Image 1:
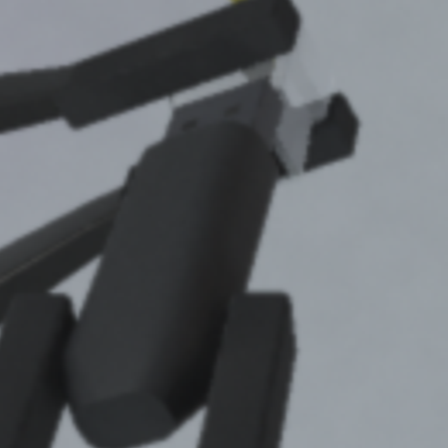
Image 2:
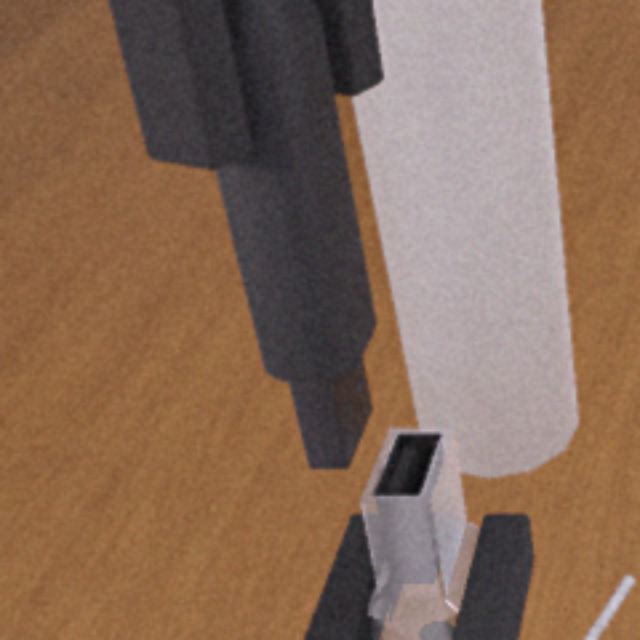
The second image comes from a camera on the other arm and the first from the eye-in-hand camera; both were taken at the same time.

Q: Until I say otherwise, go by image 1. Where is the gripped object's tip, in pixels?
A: [229, 106]
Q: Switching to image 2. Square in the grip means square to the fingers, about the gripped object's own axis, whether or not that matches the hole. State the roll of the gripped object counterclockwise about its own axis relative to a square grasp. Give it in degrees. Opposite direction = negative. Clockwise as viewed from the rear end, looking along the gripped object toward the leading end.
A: 21.4
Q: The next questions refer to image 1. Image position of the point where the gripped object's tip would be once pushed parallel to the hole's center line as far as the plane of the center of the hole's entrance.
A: [230, 104]
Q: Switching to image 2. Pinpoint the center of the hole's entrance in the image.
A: [408, 464]
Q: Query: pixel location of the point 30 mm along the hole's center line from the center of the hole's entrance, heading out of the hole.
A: [366, 211]
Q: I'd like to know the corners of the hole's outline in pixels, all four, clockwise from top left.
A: [398, 433], [441, 433], [420, 496], [373, 496]
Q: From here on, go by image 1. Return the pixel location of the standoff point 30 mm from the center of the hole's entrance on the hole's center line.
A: [189, 336]
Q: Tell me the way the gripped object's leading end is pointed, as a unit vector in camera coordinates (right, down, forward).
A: [0.05, -0.60, 0.80]
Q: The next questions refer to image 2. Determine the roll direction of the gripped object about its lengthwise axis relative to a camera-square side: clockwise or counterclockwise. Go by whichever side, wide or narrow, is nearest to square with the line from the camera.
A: clockwise
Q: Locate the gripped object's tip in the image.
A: [342, 439]
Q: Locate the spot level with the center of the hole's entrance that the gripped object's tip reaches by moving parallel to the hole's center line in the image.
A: [342, 441]
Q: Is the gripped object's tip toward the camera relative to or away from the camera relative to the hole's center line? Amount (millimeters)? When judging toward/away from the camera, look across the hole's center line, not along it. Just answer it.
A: away, 7 mm
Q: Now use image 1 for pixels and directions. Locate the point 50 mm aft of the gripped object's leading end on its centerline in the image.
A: [130, 402]
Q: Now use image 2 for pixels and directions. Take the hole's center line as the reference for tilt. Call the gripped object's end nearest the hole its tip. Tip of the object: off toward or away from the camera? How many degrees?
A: Away, 2.3°
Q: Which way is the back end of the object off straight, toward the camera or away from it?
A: Toward the camera, by 2.3°.
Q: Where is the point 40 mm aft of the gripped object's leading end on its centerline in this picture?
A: [269, 99]
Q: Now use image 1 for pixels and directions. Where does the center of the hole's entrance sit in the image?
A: [230, 174]
